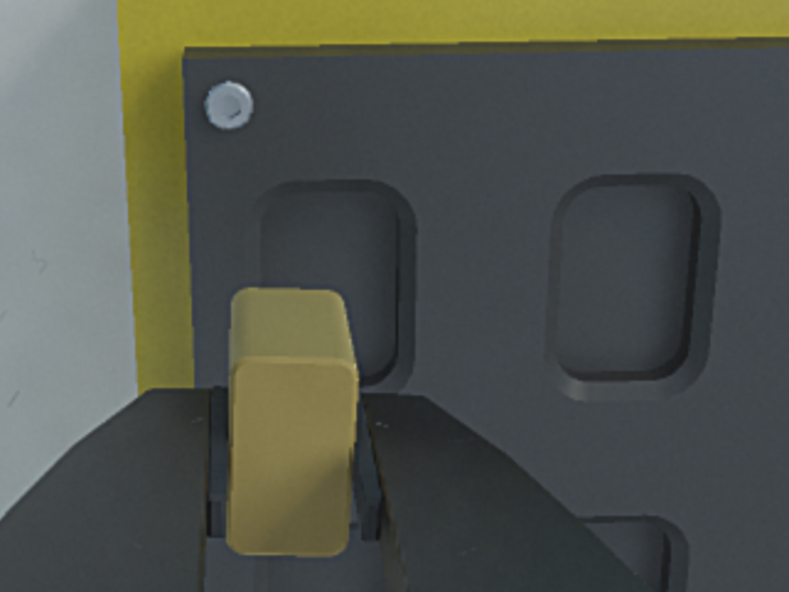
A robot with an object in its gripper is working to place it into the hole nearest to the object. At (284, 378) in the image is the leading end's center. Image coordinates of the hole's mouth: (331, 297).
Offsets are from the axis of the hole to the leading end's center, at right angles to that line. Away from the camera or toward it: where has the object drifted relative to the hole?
Toward it

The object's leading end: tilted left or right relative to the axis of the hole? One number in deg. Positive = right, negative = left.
0.0

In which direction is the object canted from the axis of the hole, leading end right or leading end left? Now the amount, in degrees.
0.0°

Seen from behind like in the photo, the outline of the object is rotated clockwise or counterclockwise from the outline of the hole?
clockwise

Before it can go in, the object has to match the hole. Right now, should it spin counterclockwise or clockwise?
counterclockwise

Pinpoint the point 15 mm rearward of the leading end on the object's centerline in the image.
(288, 431)

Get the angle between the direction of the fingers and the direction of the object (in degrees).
0.0

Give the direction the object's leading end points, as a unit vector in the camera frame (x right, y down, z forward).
[-0.03, -0.38, 0.92]

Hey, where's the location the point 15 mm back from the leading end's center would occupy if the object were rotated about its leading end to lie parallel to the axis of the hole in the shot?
(288, 431)

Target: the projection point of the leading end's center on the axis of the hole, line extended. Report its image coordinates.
(346, 380)
